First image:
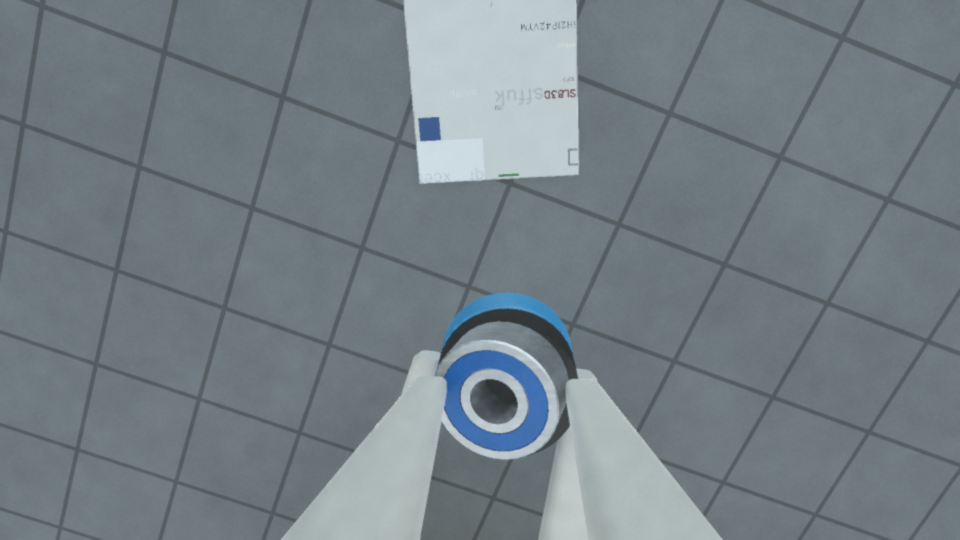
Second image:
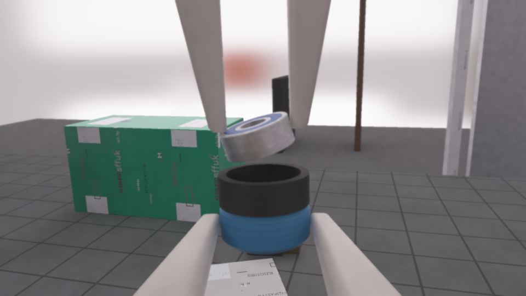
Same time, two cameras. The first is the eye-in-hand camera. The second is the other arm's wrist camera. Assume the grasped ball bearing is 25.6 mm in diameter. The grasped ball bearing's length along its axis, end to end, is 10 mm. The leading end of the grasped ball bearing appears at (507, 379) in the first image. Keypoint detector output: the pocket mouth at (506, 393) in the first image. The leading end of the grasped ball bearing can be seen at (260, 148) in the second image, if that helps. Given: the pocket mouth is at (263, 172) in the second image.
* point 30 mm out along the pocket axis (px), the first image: (505, 469)
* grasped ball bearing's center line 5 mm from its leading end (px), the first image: (500, 390)
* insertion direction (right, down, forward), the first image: [0.04, -0.27, 0.96]
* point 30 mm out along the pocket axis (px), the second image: (260, 85)
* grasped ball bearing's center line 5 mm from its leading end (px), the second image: (256, 135)
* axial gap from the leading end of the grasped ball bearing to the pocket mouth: 7 mm
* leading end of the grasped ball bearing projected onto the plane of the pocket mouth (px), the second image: (261, 168)
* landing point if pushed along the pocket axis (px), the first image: (507, 365)
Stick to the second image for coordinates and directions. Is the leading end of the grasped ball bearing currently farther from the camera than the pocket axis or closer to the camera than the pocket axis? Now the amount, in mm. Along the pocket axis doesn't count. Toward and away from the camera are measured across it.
7 mm farther
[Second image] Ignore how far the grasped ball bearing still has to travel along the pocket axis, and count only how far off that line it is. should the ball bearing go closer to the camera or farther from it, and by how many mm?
closer to the camera, 7 mm
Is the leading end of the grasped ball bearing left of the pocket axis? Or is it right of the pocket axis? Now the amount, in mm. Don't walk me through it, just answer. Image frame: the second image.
1 mm left
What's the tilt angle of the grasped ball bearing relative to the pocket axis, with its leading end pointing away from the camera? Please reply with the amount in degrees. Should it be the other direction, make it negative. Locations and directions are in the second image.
4
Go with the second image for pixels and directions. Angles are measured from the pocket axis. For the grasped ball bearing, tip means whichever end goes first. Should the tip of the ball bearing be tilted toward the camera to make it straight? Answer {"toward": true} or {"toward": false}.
{"toward": true}
